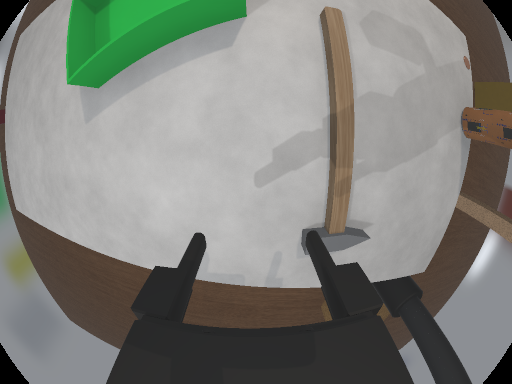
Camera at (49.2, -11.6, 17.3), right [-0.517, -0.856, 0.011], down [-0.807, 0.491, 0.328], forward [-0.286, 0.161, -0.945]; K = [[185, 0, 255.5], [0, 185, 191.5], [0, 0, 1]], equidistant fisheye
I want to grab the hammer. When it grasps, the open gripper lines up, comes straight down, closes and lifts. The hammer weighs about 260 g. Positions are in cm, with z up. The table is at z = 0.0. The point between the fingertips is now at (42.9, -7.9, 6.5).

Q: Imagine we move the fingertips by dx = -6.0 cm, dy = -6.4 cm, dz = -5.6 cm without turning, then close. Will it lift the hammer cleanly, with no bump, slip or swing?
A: Yes

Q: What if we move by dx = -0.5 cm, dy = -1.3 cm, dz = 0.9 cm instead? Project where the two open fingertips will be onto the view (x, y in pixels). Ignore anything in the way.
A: (222, 245) and (327, 241)

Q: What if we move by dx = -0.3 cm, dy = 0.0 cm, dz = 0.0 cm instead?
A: (209, 243) and (307, 241)

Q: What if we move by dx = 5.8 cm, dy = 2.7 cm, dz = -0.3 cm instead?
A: (135, 192) and (227, 190)

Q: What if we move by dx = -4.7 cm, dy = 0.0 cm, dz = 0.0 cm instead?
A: (242, 280) and (325, 275)
